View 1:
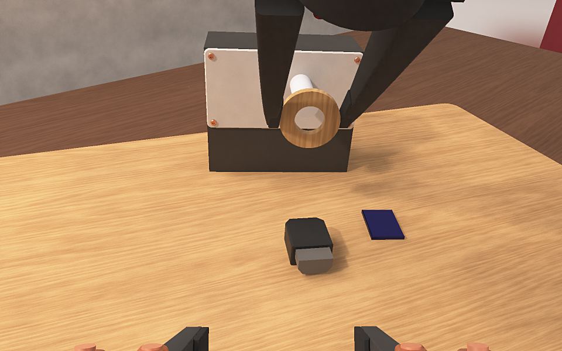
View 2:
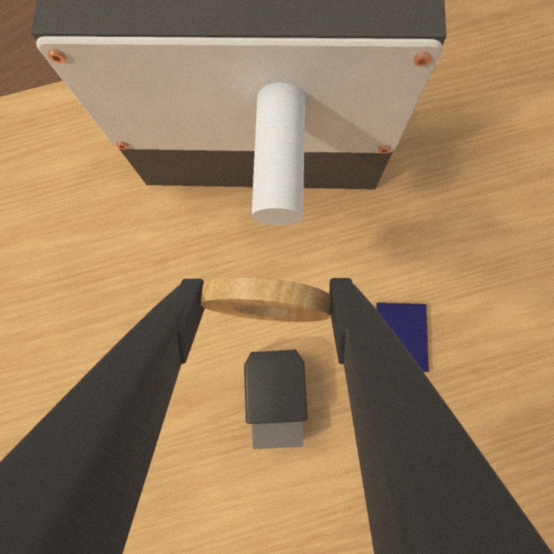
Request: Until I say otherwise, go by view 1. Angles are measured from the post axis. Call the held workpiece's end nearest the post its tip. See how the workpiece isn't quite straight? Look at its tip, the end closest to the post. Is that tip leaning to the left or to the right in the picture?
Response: Right

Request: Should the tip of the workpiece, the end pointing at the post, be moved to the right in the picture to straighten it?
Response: No

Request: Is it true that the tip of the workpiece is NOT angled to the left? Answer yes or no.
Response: yes

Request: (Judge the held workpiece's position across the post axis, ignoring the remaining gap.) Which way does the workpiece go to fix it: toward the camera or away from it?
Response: Away from the camera, 4.5 mm.

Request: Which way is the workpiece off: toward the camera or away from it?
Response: Toward the camera, 4.5 mm.

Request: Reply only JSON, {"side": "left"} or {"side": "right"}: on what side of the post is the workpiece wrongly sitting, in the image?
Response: {"side": "left"}

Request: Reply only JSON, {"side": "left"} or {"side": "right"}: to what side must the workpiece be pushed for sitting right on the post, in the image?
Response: {"side": "right"}

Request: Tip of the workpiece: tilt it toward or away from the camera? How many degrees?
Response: Toward, 2°

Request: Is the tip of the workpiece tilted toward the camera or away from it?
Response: away
